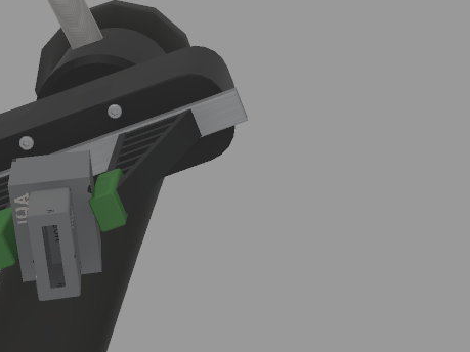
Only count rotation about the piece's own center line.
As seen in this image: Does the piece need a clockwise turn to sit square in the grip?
no

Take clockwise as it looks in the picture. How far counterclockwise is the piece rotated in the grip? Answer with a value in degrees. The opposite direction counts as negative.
-16

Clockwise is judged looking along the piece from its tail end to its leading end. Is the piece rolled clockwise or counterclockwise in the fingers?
counterclockwise
